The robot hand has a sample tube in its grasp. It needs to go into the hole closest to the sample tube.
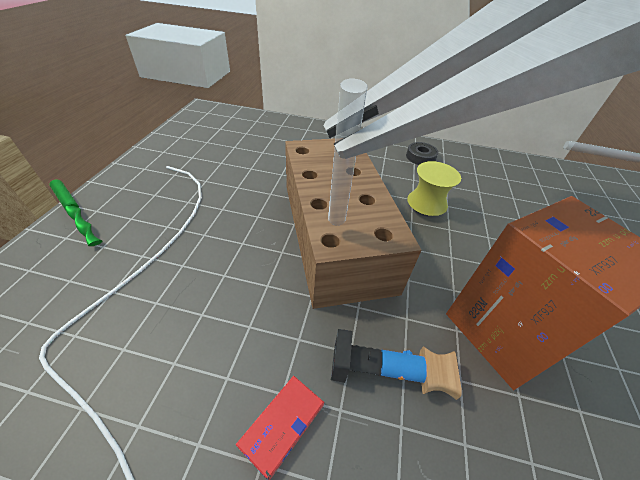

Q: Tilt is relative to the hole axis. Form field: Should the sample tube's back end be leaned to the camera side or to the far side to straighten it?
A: The back end should be leaned 8° to the far side.
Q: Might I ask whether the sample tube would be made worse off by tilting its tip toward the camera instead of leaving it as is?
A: No
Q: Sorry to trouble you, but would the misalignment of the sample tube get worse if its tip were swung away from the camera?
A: Yes
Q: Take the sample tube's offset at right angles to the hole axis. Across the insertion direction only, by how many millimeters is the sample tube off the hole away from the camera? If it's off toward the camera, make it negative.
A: +6.5 mm
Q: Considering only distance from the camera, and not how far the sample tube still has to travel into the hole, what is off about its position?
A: It is too far from the camera
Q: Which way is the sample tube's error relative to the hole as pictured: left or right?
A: Right
